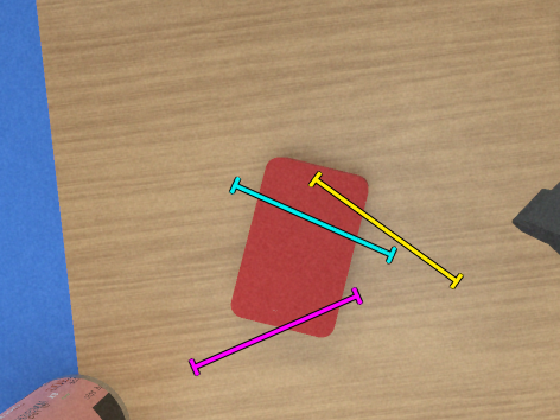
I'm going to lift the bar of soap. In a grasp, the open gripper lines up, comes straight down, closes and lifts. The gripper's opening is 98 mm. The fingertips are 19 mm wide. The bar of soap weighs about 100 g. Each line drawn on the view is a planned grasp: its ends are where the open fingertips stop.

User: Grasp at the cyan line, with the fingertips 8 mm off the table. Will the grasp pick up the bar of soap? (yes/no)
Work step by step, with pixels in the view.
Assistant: Open fingertips: (234, 185) and (391, 255)
Way in: clear.
The fingers overlap it by 18 mm from their tips.
Width at the pads: 60 mm
Once gripped, the pads press on it about 10° from head-on.
Weight: about 100 g
Center of mass: (302, 243), 13 mm horizontally from the middle of where it's gripped
The pads can hold that.
Answer: yes
